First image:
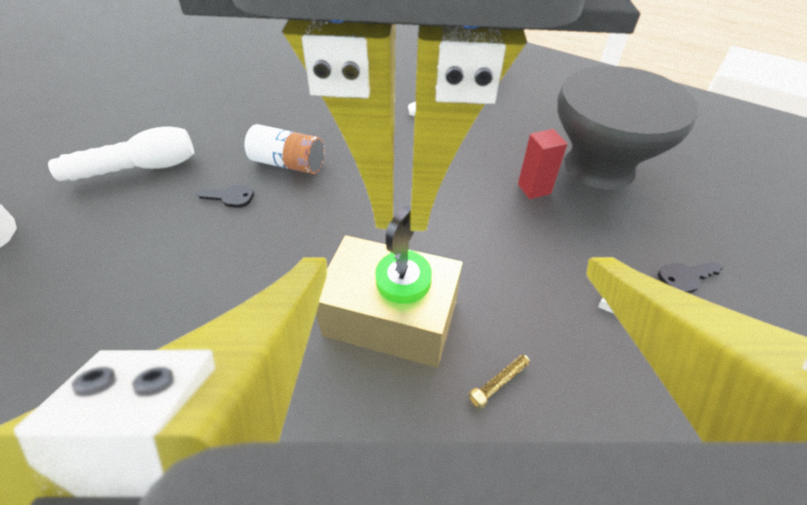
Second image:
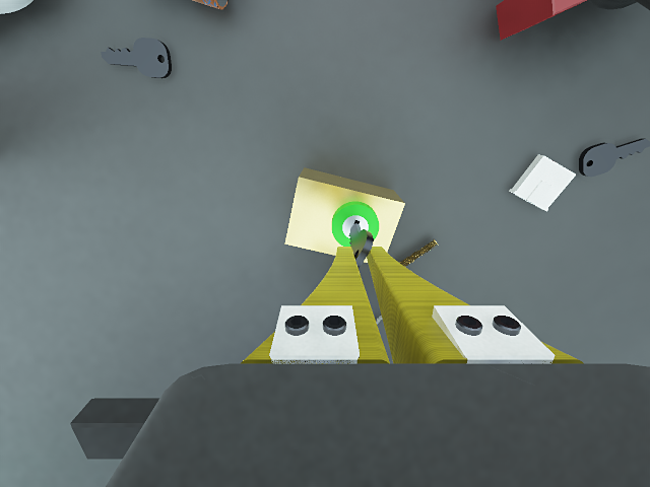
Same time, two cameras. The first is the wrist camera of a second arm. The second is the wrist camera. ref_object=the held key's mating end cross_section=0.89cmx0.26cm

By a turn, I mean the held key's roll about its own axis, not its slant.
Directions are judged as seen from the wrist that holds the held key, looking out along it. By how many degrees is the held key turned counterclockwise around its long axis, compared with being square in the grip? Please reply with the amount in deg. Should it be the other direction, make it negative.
-28.9

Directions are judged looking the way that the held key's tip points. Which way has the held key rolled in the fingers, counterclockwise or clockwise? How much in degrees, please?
Clockwise, 28.9 deg

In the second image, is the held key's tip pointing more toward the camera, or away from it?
Away

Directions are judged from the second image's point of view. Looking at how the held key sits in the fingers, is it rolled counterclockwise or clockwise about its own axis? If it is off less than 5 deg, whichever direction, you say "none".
Clockwise

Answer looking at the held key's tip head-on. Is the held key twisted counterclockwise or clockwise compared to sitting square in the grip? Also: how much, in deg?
Counterclockwise, 28.9 deg
